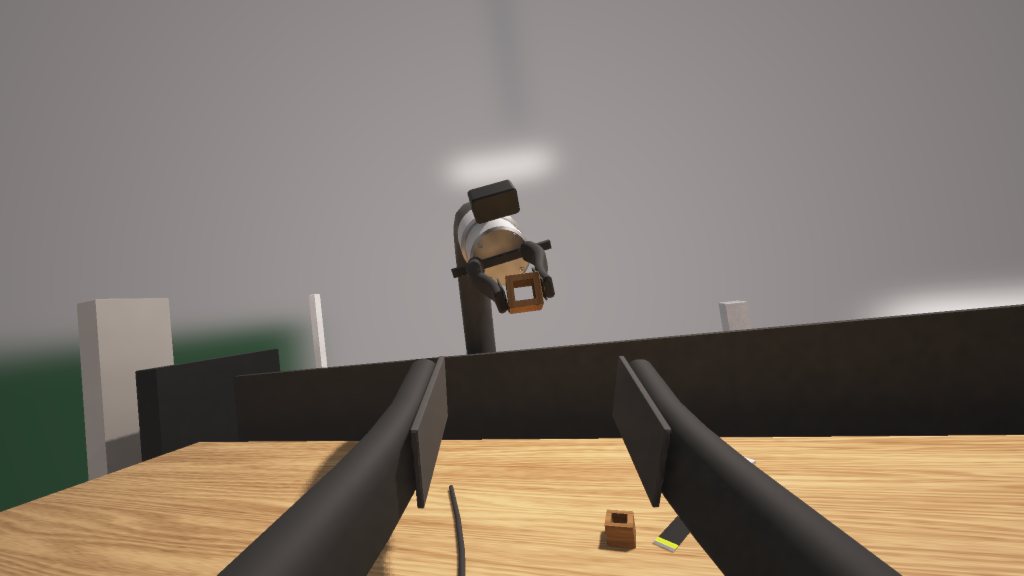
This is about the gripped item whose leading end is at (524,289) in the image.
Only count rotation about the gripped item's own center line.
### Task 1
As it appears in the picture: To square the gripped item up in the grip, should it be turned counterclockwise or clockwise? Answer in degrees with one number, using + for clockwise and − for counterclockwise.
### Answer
-11

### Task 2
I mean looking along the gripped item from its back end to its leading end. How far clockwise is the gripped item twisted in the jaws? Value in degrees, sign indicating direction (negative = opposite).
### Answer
-11

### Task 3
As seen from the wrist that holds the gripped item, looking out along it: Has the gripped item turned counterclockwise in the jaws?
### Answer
yes

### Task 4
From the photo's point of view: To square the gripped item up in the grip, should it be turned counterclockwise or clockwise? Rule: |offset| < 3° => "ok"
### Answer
counterclockwise
